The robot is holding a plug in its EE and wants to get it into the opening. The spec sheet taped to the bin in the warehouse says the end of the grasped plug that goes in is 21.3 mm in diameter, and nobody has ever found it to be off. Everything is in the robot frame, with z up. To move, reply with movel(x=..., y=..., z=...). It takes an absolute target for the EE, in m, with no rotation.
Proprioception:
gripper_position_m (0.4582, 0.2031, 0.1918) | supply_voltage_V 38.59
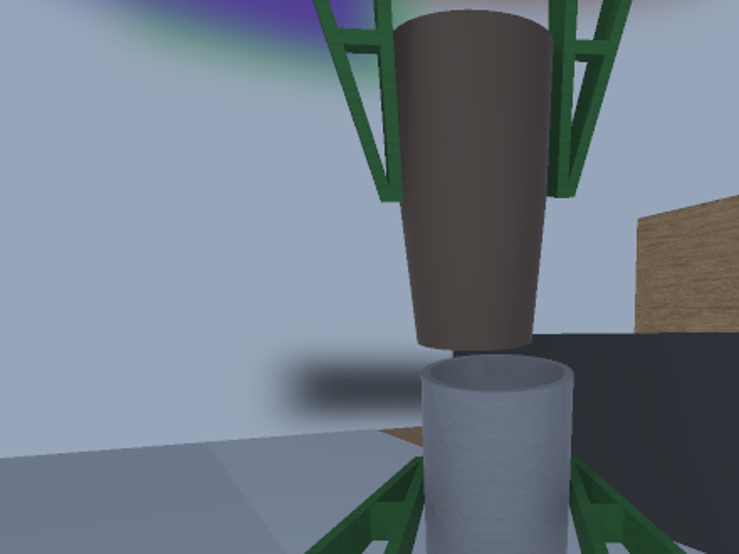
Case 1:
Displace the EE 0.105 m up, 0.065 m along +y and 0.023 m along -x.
movel(x=0.4352, y=0.2681, z=0.2968)
